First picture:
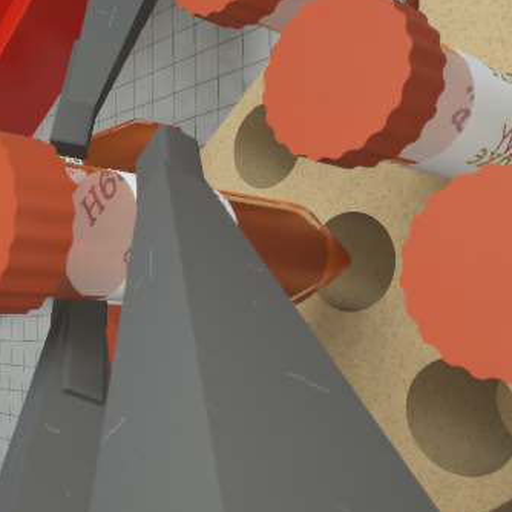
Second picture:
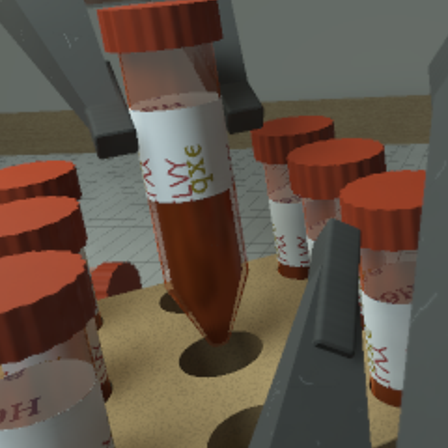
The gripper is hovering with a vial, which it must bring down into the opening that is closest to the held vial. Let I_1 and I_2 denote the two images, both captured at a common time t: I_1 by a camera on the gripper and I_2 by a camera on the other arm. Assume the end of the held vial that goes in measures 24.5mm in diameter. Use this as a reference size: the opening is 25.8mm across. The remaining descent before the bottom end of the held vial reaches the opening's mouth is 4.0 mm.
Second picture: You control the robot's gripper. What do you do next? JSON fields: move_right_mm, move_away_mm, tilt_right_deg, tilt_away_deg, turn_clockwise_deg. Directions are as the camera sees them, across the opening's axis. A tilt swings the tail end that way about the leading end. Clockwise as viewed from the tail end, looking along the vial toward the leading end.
{"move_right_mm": 0.0, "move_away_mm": -0.1, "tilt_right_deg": 0, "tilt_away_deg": 0, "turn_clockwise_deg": 0}

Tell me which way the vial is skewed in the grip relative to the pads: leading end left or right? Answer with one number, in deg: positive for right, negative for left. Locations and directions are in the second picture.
0
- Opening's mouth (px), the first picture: (349, 261)
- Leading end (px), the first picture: (340, 260)
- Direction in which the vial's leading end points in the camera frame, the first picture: [0.79, 0.09, 0.61]
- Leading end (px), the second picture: (219, 341)
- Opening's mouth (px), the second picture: (221, 352)
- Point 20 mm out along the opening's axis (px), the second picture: (211, 295)
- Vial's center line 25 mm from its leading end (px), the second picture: (206, 268)
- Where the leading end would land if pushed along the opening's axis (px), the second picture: (221, 352)
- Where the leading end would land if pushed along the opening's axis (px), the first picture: (349, 261)
